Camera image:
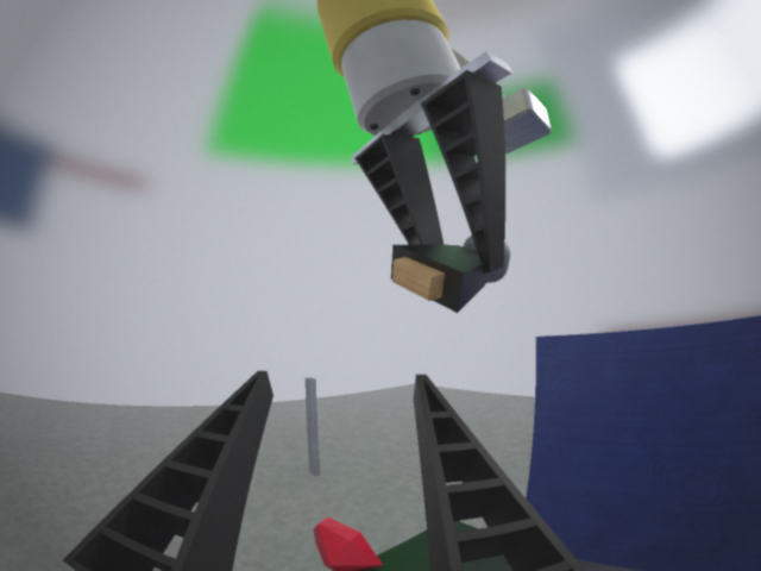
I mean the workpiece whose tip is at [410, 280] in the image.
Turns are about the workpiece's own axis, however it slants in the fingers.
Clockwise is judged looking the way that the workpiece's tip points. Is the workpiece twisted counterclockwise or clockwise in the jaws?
counterclockwise

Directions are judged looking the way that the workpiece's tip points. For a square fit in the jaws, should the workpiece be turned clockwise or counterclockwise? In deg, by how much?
28 deg clockwise
